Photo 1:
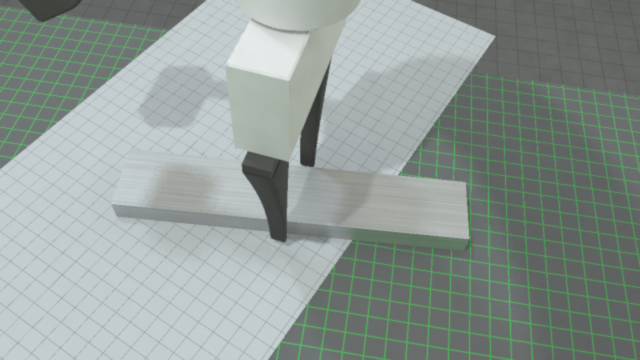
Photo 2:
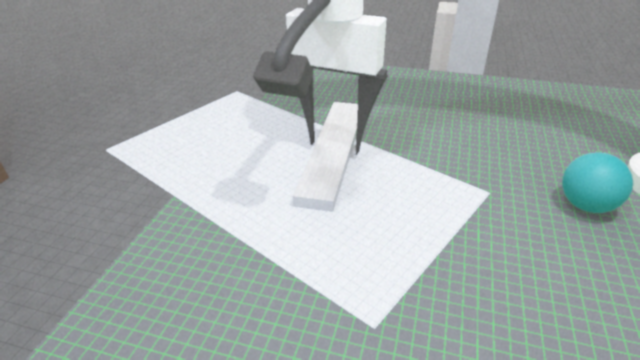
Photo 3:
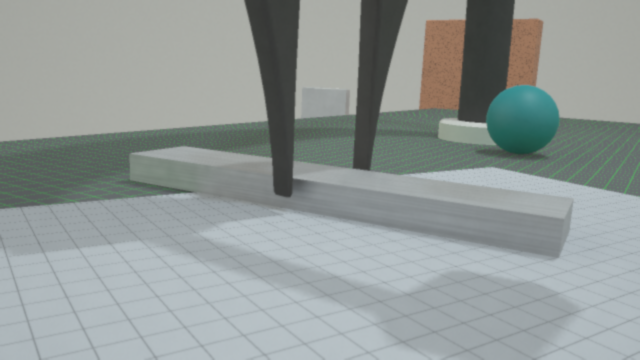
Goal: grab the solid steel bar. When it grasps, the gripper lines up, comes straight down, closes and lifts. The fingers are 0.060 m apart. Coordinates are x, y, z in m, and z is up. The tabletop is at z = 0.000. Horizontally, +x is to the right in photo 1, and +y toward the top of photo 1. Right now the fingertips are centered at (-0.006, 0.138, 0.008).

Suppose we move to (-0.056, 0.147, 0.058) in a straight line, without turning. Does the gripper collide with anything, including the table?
No.
